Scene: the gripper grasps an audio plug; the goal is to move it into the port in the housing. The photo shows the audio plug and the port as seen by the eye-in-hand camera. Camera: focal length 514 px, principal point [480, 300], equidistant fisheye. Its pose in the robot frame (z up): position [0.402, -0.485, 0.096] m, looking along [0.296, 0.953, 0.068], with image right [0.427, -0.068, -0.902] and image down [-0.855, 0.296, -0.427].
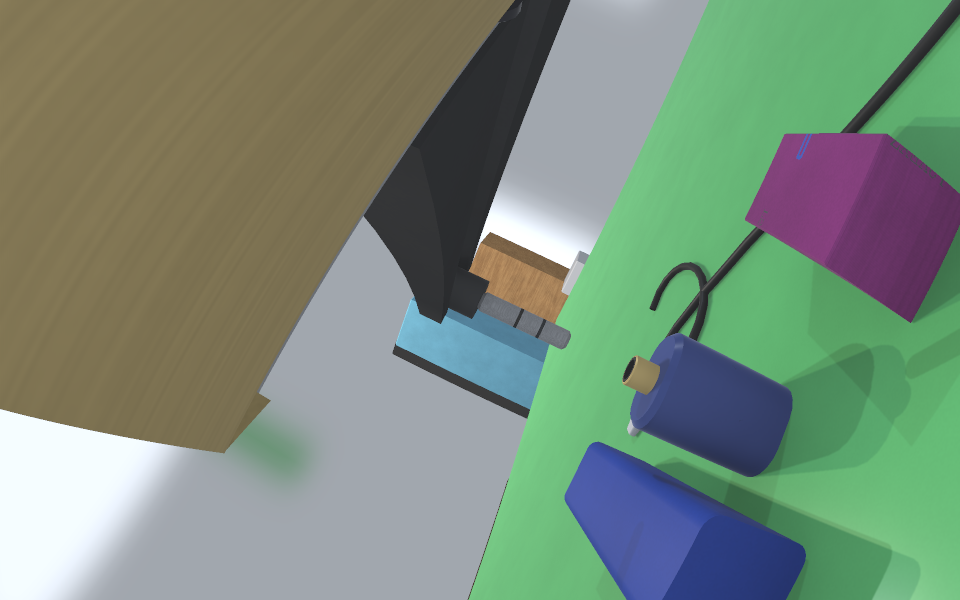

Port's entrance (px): [629, 369]
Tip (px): [568, 341]
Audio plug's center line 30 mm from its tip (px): [480, 300]
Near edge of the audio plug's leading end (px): [568, 341]
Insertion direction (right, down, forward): [0.90, 0.43, -0.07]
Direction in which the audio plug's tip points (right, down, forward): [0.90, 0.43, -0.07]

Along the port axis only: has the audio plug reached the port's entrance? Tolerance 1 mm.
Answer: No
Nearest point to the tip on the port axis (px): [568, 340]
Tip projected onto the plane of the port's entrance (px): [629, 370]
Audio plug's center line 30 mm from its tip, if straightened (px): [480, 300]

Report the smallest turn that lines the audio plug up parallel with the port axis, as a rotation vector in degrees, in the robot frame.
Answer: [0, 0, 0]

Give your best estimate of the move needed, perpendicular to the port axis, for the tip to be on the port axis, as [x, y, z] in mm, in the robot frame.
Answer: [0.6, 1.0, 0.0]

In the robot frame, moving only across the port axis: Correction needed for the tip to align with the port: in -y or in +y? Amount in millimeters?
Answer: +y, 1.0 mm

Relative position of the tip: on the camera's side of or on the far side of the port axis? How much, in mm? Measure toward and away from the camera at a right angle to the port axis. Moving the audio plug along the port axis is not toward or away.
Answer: Camera's side, 1.1 mm
